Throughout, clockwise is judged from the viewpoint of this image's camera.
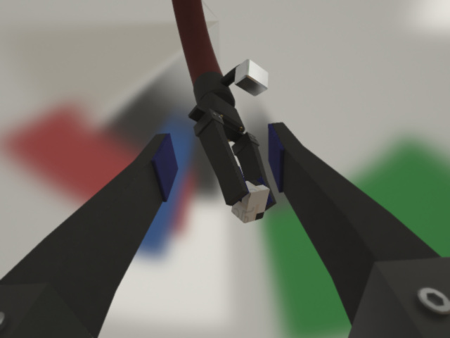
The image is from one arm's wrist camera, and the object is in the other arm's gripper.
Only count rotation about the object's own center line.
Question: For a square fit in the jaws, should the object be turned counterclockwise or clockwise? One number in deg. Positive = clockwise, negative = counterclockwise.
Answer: 23
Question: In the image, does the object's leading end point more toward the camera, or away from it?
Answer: toward
